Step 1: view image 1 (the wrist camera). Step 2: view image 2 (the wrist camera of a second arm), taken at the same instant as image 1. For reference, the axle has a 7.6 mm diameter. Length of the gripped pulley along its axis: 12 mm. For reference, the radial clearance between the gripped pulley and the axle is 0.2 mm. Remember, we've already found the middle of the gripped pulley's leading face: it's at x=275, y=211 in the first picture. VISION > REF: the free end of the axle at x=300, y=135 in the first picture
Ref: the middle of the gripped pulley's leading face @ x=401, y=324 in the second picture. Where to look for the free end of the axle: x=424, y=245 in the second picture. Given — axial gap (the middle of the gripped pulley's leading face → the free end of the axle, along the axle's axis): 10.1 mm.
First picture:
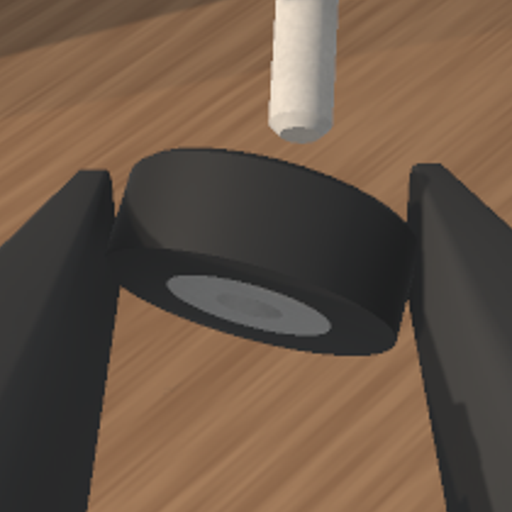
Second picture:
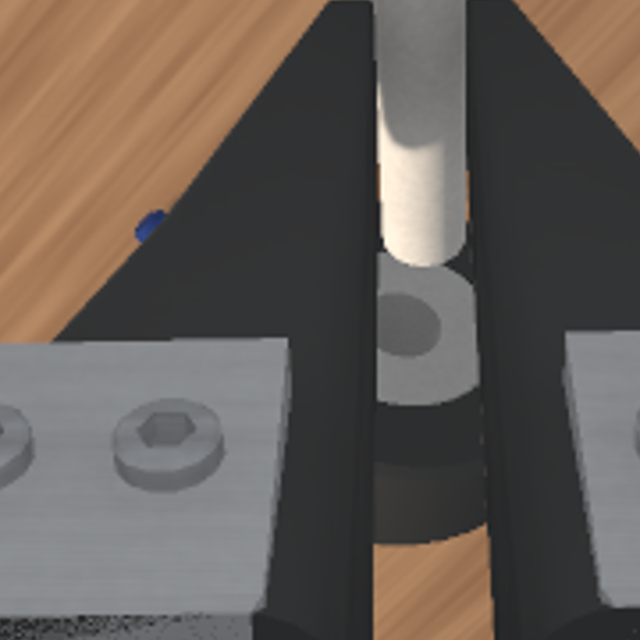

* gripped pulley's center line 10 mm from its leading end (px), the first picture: x=252, y=292
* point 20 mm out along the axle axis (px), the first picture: x=291, y=297
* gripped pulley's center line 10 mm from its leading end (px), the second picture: x=383, y=387
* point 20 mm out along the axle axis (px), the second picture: x=427, y=379
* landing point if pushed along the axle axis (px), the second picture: x=398, y=254
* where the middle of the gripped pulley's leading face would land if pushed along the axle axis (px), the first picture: x=279, y=130
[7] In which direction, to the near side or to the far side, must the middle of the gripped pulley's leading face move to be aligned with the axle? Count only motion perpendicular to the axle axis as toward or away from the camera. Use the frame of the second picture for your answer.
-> far side
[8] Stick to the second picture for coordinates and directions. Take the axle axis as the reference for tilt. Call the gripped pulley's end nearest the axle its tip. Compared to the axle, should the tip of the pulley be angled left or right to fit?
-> Left.
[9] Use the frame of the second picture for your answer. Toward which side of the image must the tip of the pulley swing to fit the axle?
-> Left
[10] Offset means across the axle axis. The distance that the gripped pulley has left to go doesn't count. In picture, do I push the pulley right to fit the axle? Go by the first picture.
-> Yes
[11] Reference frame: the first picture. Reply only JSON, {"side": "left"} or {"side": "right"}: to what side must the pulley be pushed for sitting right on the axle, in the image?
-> {"side": "right"}
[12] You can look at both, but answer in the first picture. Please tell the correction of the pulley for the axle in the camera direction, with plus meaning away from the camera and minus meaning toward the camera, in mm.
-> +1.0 mm
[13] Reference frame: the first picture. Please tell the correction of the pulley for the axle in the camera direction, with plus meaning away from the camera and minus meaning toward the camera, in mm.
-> +1.0 mm
